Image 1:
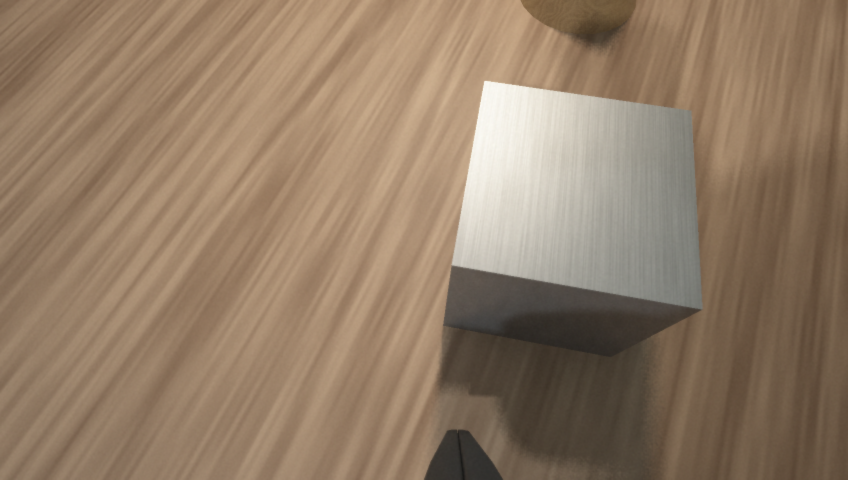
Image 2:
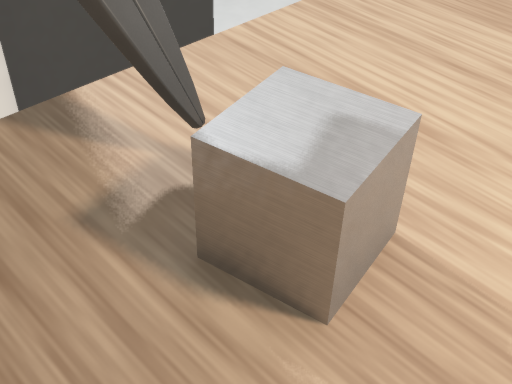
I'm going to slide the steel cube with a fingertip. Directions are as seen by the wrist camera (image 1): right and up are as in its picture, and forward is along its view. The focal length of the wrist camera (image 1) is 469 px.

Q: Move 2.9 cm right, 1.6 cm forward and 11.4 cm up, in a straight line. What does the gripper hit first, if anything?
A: The steel cube
